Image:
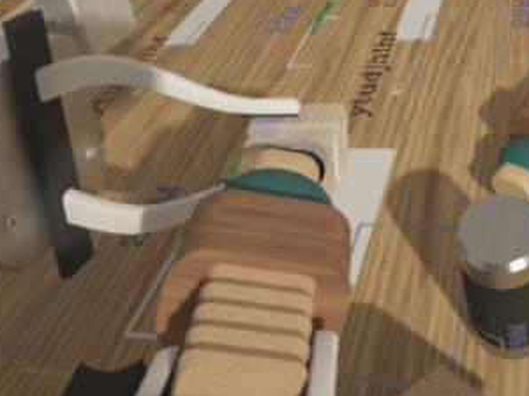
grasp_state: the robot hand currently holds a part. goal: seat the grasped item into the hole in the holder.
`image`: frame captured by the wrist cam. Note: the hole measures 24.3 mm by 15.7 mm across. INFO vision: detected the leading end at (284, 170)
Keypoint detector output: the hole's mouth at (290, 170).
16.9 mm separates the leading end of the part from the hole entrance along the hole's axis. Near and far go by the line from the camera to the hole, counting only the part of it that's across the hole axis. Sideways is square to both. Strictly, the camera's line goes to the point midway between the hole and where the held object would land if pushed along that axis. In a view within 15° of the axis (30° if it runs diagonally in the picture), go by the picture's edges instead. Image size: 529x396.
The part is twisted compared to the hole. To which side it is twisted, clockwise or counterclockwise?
Clockwise

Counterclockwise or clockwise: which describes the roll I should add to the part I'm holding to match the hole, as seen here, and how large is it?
Counterclockwise, 16.0°.
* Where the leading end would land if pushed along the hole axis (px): (295, 140)

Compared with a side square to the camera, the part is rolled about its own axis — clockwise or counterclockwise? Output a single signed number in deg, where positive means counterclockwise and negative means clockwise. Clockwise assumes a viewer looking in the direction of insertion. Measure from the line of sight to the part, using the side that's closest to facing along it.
-1.9
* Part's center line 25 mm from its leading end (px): (273, 221)

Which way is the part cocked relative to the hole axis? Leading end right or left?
Left

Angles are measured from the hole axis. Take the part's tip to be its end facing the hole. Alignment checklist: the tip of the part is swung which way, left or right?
left

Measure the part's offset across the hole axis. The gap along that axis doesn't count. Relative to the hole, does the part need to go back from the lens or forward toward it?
Back from the lens, 11.6 mm.

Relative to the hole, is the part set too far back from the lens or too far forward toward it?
Too far forward toward the lens, 11.6 mm.

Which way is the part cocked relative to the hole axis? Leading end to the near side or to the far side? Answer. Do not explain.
Far side

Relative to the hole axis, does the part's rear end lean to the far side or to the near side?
Near side

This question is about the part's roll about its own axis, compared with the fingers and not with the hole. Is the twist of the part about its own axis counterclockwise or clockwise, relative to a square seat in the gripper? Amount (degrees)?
16.0 degrees clockwise
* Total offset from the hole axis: 11.7 mm
